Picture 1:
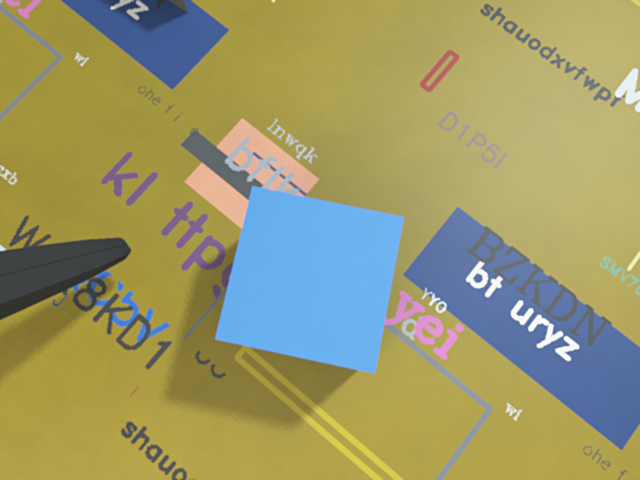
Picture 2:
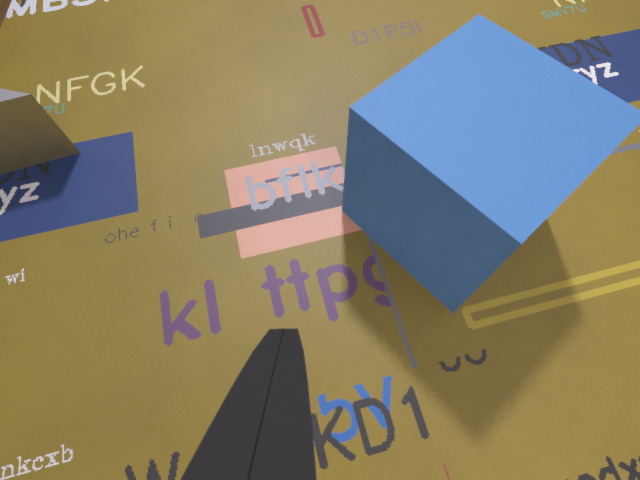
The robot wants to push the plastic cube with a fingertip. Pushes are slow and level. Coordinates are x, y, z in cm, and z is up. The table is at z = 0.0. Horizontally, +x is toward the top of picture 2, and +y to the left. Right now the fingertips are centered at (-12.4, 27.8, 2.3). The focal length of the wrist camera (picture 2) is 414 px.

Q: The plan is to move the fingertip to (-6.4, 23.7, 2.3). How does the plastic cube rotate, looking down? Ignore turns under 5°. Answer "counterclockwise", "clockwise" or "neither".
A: clockwise
